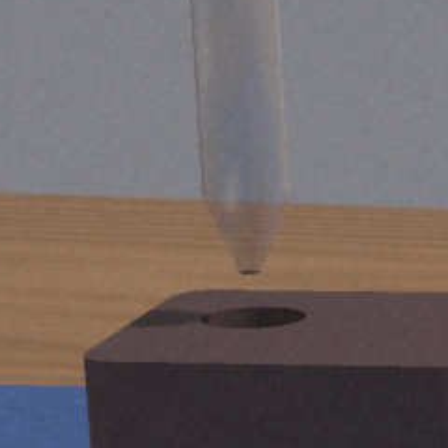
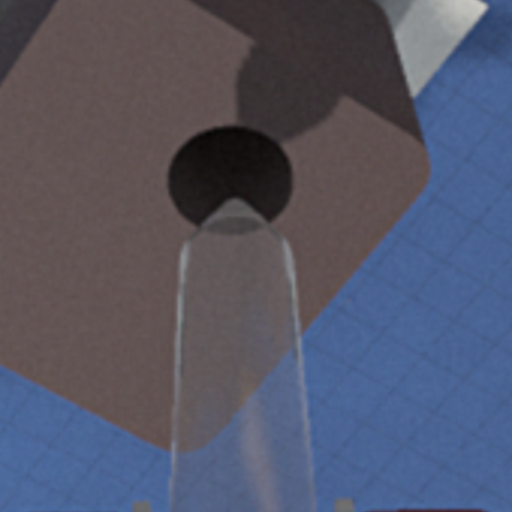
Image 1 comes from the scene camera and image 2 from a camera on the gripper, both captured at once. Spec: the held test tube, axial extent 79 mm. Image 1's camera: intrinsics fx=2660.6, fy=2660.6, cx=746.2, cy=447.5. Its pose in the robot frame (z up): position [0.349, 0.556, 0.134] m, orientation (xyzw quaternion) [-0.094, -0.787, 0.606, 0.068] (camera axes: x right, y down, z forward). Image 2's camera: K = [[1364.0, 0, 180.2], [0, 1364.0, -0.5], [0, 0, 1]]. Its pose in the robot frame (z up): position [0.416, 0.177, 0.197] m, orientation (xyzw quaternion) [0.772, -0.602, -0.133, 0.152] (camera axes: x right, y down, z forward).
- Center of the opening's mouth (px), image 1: (253, 317)
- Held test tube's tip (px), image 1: (250, 272)
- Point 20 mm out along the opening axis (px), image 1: (246, 187)
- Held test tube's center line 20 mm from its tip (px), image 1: (242, 140)
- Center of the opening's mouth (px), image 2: (230, 181)
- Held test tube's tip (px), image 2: (235, 210)
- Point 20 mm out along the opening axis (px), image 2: (232, 274)
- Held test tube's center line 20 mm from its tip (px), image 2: (237, 310)
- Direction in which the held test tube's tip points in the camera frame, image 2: [0.02, -0.39, 0.92]
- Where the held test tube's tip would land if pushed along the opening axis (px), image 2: (234, 180)
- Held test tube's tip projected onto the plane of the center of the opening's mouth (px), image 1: (252, 317)
